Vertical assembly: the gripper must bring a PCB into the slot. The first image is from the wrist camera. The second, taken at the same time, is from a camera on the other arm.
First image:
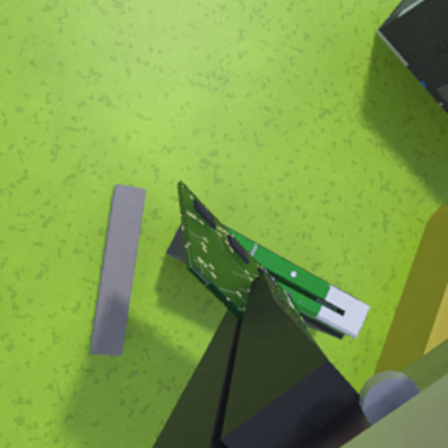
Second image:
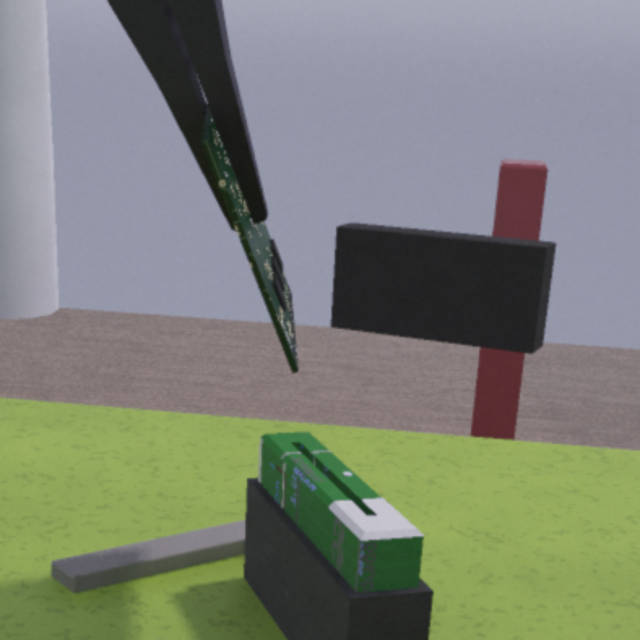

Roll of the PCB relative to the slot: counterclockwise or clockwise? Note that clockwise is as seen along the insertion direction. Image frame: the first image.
clockwise
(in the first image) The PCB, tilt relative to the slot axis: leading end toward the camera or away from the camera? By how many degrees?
6° away
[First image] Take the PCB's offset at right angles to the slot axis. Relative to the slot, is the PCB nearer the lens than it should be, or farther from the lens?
Nearer
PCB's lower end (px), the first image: (238, 244)
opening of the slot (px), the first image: (288, 283)
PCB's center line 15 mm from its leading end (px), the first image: (246, 266)
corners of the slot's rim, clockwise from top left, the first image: (229, 248), (345, 310), (343, 316), (226, 254)
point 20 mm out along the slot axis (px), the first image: (315, 289)
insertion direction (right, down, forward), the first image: [-0.30, -0.01, 0.95]
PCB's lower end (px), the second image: (292, 331)
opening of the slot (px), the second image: (330, 476)
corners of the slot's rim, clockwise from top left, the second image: (290, 442), (300, 441), (378, 515), (367, 516)
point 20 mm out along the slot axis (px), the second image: (336, 392)
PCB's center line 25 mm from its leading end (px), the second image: (256, 237)
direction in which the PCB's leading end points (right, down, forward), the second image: [0.36, 0.78, 0.52]
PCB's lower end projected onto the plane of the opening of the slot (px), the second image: (287, 434)
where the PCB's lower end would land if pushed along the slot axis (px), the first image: (213, 242)
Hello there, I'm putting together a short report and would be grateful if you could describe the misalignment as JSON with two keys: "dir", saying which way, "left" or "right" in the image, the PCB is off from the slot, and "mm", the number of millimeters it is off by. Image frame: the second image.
{"dir": "left", "mm": 11.1}
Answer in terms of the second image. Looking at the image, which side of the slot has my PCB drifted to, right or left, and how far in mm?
Left, 11.1 mm
